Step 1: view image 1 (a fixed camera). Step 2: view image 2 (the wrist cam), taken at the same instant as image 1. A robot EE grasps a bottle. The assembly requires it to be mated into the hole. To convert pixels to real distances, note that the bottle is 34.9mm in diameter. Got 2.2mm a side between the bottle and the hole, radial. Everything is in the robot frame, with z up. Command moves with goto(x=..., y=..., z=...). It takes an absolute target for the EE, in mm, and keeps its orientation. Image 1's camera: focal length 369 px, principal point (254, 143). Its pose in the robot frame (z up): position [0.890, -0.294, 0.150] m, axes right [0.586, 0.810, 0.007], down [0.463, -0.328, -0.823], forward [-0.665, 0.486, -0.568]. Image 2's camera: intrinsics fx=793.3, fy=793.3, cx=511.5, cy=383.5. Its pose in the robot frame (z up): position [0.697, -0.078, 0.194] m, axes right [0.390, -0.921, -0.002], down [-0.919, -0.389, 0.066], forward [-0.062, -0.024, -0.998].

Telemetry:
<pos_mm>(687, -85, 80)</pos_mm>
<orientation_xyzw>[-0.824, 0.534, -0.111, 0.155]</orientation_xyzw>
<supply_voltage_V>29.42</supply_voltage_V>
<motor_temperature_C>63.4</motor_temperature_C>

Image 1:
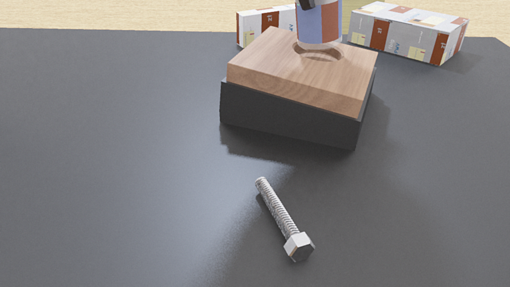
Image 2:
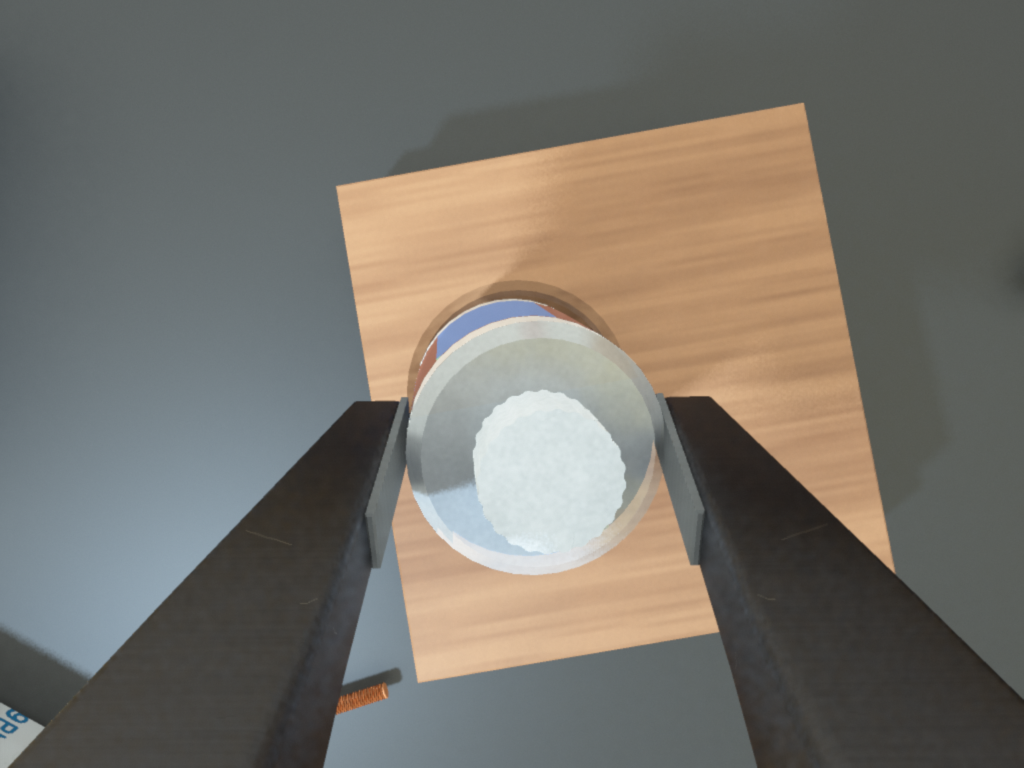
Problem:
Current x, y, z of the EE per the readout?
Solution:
(687, -85, 80)
